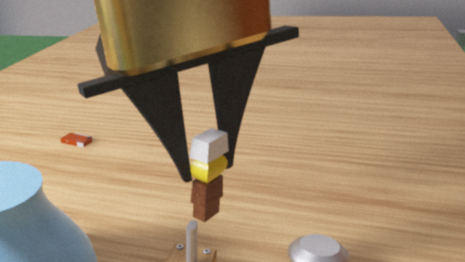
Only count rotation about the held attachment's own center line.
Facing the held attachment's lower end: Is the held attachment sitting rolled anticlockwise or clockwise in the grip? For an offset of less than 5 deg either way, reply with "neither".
Clockwise
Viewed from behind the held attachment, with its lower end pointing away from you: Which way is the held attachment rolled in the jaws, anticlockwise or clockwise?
Anticlockwise
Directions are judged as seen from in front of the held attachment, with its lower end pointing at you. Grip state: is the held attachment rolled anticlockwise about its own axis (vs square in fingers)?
No
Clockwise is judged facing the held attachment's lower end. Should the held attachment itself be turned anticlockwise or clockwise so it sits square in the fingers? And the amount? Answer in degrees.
26 deg anticlockwise
